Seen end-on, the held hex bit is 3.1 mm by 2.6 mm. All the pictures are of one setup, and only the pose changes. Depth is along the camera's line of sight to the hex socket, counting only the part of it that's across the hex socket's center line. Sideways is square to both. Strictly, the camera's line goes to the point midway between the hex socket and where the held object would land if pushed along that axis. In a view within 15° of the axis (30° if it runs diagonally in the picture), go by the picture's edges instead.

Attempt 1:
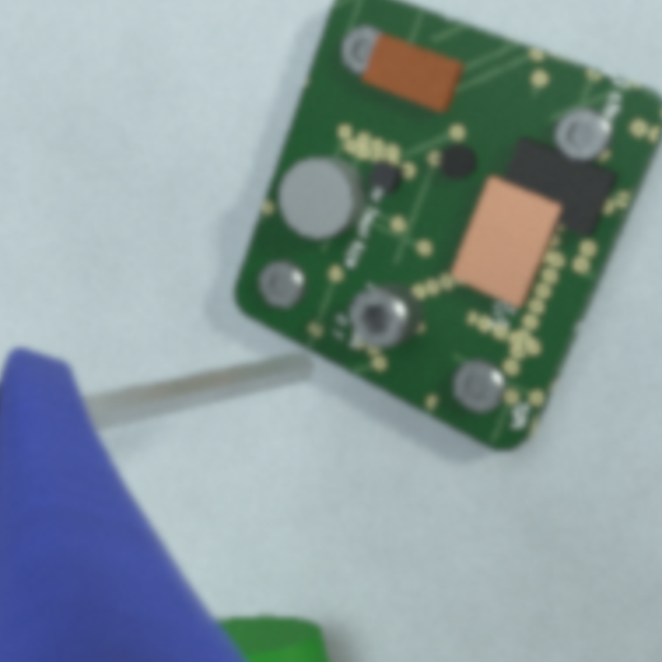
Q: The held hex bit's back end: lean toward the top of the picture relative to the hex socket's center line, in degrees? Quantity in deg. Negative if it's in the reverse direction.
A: 4
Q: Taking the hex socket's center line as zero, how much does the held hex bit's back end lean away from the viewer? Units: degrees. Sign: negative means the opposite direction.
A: -4
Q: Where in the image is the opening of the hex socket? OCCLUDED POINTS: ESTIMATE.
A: [375, 319]
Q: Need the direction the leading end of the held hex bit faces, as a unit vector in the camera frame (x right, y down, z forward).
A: [0.60, 0.03, 0.80]

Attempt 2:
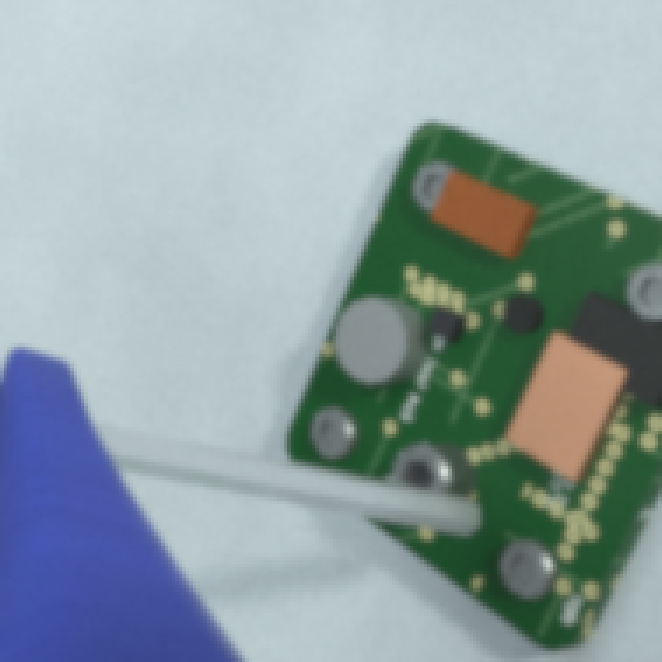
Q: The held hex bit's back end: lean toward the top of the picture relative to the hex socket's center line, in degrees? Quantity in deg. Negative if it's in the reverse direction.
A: 10
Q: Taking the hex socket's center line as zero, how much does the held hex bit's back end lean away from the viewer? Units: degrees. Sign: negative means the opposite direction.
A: 8
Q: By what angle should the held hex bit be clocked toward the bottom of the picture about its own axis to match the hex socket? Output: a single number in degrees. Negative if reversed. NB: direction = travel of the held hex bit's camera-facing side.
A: -24
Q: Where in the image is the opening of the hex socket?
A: [418, 477]
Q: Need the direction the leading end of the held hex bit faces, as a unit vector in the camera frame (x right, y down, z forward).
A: [0.84, 0.26, 0.47]

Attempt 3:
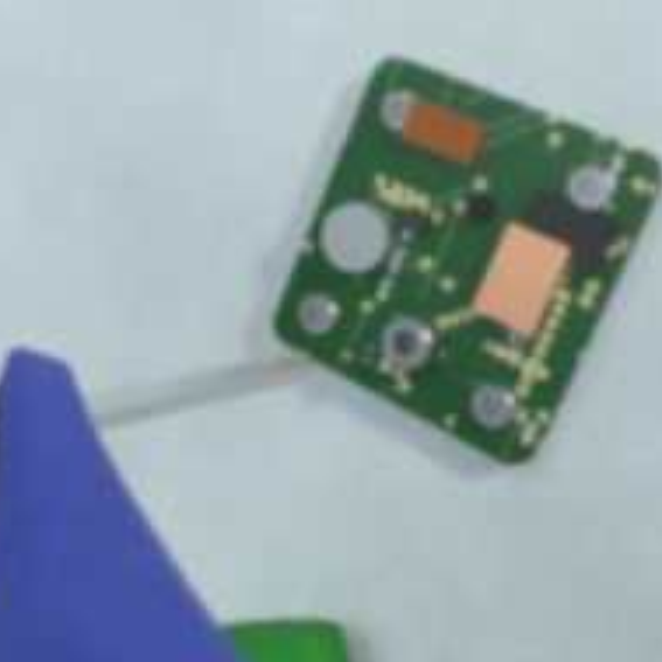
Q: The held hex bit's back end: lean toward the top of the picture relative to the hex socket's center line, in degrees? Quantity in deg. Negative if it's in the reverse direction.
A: 0
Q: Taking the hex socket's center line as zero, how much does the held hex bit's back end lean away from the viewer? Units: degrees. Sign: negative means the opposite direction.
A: 0
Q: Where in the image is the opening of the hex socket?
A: [405, 343]
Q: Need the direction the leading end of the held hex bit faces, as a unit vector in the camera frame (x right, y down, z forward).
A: [0.60, 0.03, 0.80]

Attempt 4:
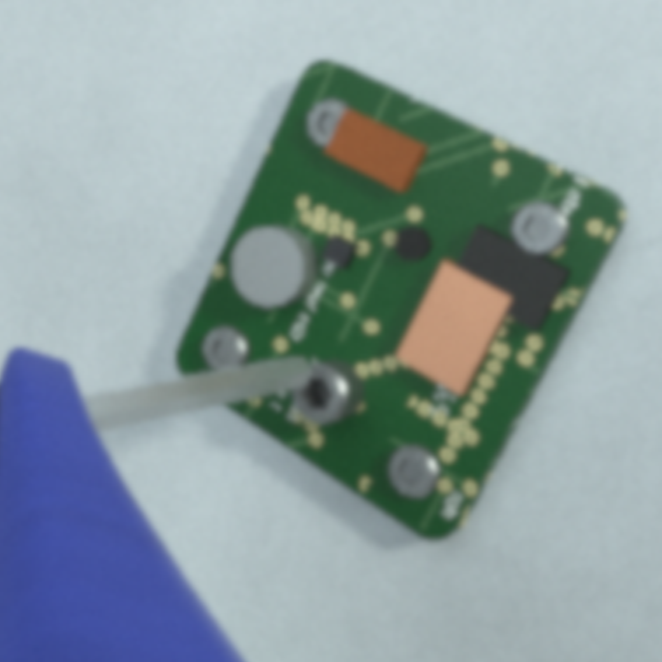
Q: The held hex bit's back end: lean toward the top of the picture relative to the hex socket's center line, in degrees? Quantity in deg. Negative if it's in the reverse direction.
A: 1
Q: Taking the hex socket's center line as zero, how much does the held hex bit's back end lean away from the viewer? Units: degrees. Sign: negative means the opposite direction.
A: -1
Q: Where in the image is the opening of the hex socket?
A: [316, 393]
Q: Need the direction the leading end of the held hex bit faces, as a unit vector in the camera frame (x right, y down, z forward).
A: [0.59, 0.04, 0.80]
